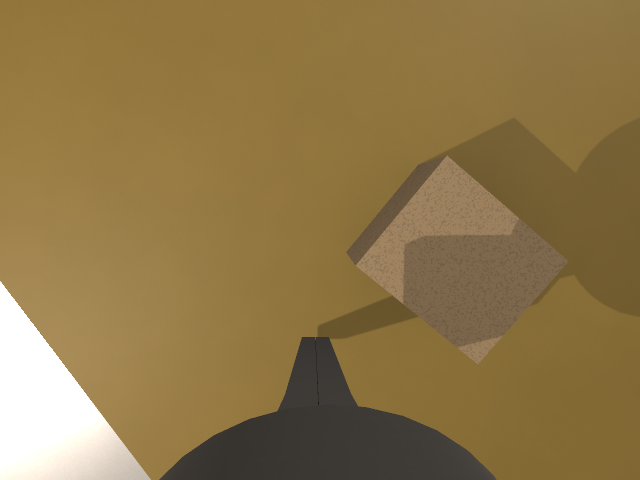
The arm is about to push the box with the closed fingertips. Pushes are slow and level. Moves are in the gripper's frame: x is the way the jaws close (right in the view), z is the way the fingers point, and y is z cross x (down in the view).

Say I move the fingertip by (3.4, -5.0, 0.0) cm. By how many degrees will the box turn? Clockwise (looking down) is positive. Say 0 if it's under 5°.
27

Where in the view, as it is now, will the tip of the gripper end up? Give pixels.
(388, 235)

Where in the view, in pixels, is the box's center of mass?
(445, 256)

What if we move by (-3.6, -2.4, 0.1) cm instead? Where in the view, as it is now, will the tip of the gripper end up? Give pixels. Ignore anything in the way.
(236, 291)

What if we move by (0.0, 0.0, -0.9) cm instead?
(315, 350)

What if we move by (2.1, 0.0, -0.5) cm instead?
(360, 346)

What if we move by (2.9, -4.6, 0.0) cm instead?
(379, 245)
